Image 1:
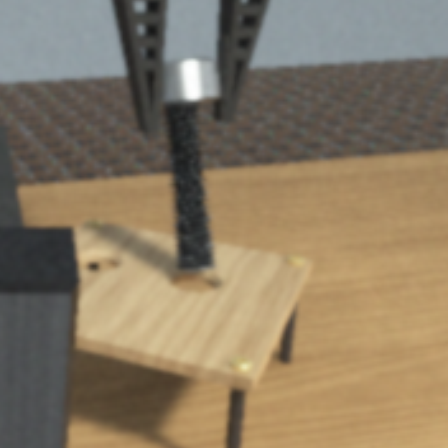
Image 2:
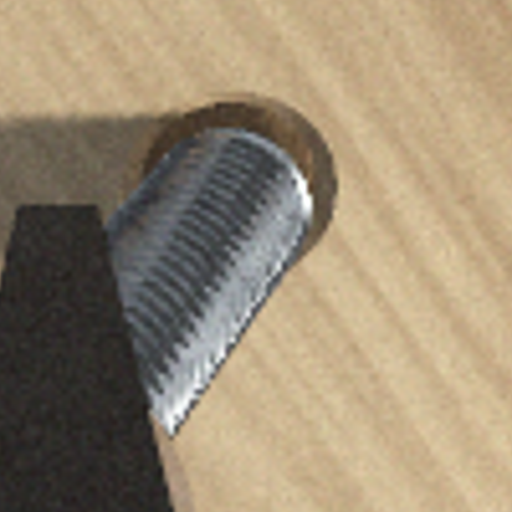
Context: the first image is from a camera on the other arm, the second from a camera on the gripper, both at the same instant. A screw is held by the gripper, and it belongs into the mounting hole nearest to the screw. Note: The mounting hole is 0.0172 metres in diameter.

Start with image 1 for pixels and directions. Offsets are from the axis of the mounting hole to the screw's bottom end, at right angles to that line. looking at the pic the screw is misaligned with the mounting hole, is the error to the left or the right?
to the right
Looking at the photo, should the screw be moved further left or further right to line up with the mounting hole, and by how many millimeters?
Further left, 1 mm
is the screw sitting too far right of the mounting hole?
yes
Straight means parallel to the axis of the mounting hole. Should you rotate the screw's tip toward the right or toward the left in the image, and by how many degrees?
Toward the left, 10°
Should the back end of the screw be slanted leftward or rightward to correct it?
It should be slanted rightward.
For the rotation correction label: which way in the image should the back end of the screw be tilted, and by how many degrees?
Right, 10°
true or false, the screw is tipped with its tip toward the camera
true
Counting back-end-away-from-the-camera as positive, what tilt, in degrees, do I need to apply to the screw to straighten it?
-18 degrees
